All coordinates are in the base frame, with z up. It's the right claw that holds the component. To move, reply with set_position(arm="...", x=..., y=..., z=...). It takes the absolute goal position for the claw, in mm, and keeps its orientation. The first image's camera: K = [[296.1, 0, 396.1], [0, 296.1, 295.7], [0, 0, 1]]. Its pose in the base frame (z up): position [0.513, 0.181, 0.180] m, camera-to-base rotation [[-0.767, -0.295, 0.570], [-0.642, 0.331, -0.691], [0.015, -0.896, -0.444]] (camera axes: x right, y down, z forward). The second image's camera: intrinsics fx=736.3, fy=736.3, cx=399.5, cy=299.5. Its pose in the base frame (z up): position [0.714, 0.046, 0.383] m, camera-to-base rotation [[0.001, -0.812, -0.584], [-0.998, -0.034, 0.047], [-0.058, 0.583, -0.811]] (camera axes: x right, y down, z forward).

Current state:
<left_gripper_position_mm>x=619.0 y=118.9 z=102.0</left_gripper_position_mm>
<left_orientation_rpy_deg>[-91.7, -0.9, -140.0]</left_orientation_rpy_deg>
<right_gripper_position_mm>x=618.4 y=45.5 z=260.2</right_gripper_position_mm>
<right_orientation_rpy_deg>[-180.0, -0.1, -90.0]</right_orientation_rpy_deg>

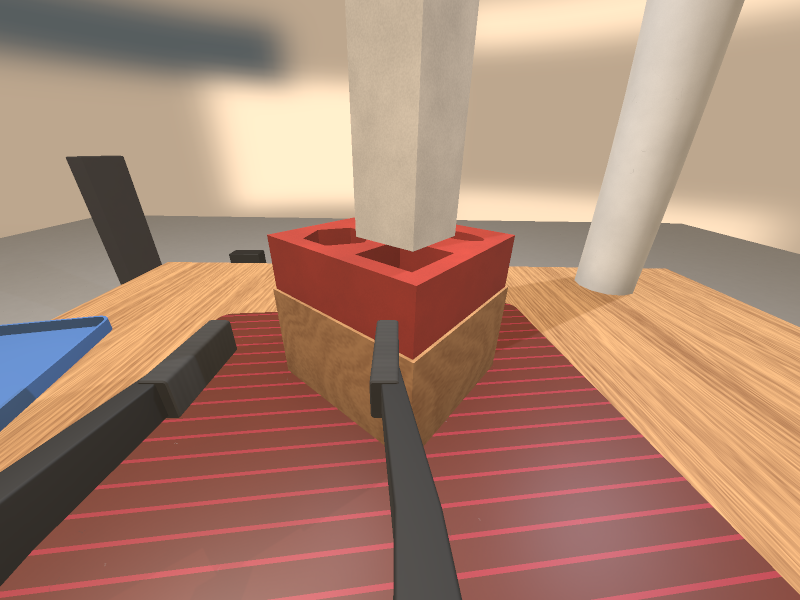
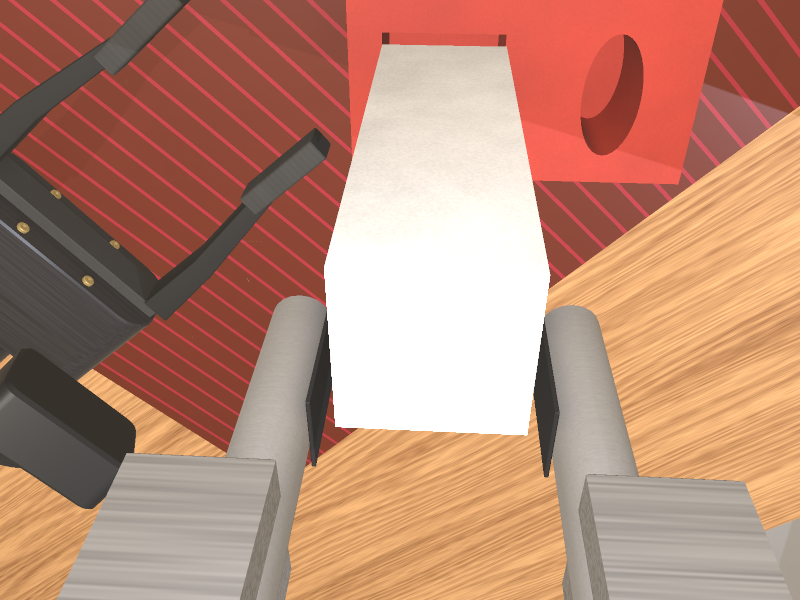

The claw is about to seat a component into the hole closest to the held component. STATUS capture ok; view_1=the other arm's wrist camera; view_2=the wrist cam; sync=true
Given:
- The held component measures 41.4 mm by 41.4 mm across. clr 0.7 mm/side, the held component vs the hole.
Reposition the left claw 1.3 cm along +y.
set_position(arm="left", x=619.0, y=131.9, z=102.0)
